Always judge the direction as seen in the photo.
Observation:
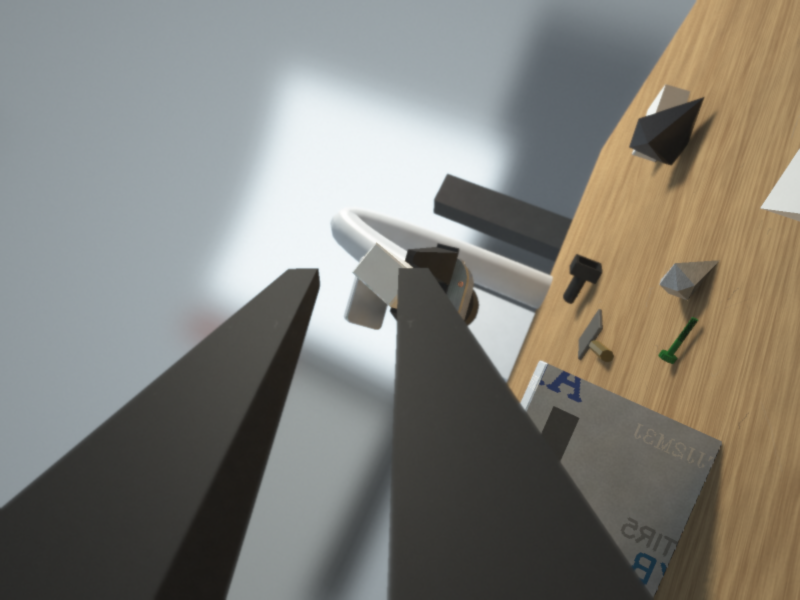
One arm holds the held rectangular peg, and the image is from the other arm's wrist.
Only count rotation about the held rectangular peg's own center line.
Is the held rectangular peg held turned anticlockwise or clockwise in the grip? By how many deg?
Clockwise, 24.2°
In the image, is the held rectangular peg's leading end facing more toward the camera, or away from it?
Toward
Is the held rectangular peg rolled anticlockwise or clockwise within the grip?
Clockwise
